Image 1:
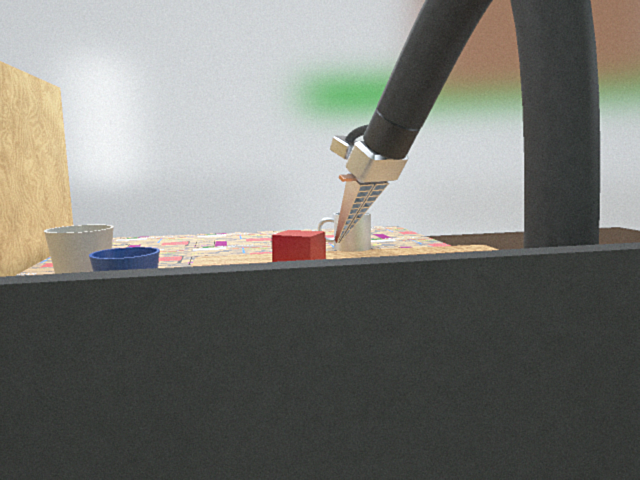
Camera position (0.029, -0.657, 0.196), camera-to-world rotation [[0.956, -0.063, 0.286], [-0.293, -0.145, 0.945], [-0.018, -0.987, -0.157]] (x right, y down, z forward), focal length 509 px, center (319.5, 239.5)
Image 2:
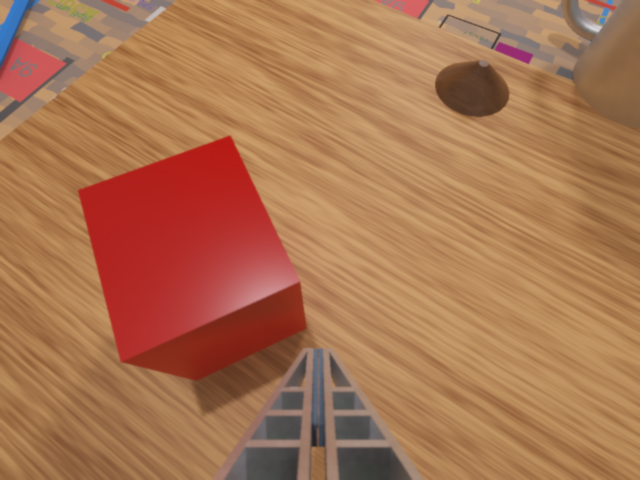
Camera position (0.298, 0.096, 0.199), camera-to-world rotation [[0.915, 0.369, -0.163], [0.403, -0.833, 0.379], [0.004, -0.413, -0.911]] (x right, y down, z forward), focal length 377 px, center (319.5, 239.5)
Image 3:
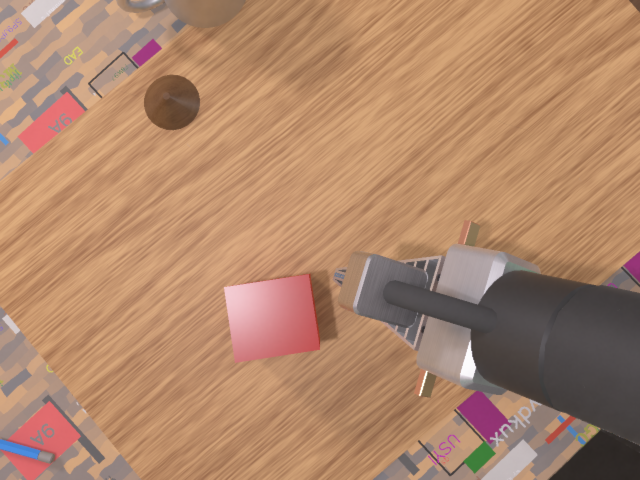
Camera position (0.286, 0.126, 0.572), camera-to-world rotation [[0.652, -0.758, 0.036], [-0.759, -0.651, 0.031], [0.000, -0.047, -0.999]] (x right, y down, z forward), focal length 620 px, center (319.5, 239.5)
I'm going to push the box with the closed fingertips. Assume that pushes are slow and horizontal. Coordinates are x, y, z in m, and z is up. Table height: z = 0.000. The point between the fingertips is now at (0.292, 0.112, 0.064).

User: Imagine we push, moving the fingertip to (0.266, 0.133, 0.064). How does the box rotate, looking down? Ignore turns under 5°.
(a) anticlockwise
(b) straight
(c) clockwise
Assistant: a
